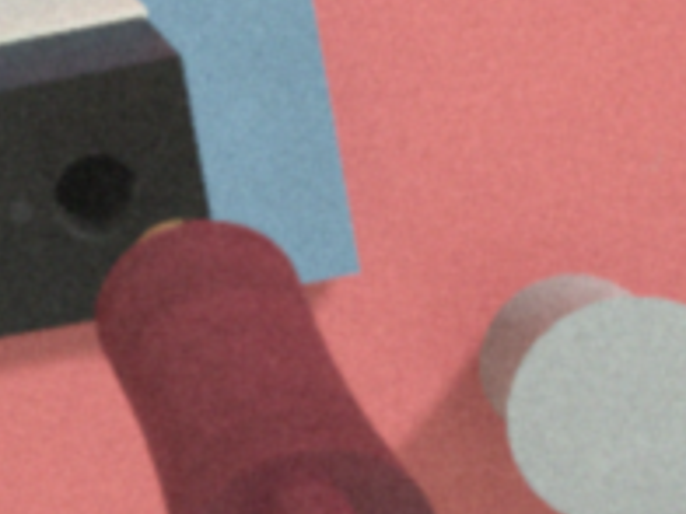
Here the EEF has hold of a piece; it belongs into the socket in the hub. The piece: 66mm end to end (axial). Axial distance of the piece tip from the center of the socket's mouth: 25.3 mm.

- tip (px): (176, 262)
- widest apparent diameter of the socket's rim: 86 px
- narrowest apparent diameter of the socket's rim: 83 px
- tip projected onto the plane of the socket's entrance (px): (142, 193)
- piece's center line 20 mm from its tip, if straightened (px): (214, 339)

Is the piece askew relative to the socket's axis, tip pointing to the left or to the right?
left

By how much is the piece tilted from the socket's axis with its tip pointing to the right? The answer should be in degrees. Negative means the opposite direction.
-6

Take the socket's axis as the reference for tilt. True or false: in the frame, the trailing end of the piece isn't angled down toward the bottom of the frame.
False

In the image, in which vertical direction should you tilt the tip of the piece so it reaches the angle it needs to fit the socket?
Down

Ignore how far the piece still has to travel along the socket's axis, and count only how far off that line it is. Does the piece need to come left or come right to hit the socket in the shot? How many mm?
Left, 4.0 mm

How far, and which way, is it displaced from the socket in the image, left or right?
4.0 mm right

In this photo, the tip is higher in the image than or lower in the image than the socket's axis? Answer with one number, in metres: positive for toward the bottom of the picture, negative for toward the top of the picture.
-0.0002
